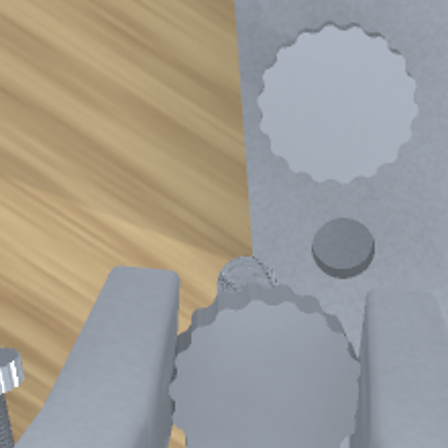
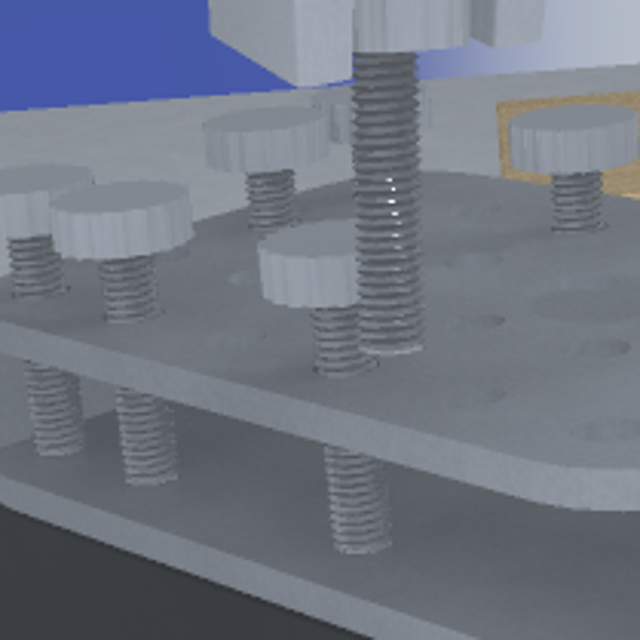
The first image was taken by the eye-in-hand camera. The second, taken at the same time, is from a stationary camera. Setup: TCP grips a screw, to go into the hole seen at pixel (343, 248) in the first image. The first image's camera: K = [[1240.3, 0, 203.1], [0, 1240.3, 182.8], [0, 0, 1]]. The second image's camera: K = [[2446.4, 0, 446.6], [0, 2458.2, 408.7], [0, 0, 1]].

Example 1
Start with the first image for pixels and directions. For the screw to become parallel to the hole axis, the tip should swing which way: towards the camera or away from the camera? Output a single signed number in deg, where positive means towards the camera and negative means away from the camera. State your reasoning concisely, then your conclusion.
Tip at (246, 284)
30 mm back along its center line: (260, 359)
If it were straight, that would be at (233, 366)
The difference has a component of 7.2 px towards the camera
At about 8.91 px/mm, that's 7.2 / 8.91 = 0.8 mm
Its rear end leans asin(0.8 / 30) = 2° that way, so its tip points away from the camera
Answer: 2
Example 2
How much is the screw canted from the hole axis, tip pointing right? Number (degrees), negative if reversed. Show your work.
Tip at (246, 284)
30 mm back along its center line: (260, 359)
If it were straight, that would be at (233, 366)
The difference has a component of 26.4 px right
At about 9.41 px/mm, that's 26.4 / 9.41 = 2.8 mm
Its rear end leans asin(2.8 / 30) = 5° that way, so its tip points left
Answer: -5
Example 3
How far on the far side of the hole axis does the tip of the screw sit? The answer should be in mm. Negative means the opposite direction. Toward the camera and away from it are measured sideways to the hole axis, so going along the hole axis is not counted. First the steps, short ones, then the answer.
The first image: tip at (246, 284), hole at (343, 248)
The second image: tip at (392, 348), hole at (470, 396)
Let g be the gap along the axis, d the offset away from the first image's camera, and s the offset to the right in the first image
s ≈ -12.8 mm
In the first image it looks 3.2 mm out along the axis: 0.26 g + 0.95 d + 0.14 s = 3.2
In the second image it looks 6.1 mm out along the axis: 0.95 g - 0.24 d + 0.19 s = 6.1
Solving: g = 9.6 mm, d = 2.6 mm
Answer: 2.6
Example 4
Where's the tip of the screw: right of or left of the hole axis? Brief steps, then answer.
Tip at (246, 284), hole at (343, 248)
Gap along the axis ≈ 9.6 mm
Pushed straight in, it lands at (249, 263)
Its miss has a component of 93.5 px left
Scale that way ≈ 7.33 px/mm
Offset = 93.5 / 7.33 = 12.8 mm
Answer: Left
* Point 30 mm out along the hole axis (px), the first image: (351, 318)
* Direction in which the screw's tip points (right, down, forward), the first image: [-0.02, -0.19, 0.98]
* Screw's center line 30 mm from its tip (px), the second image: (385, 82)
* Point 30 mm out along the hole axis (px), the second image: (450, 147)
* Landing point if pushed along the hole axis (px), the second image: (399, 428)
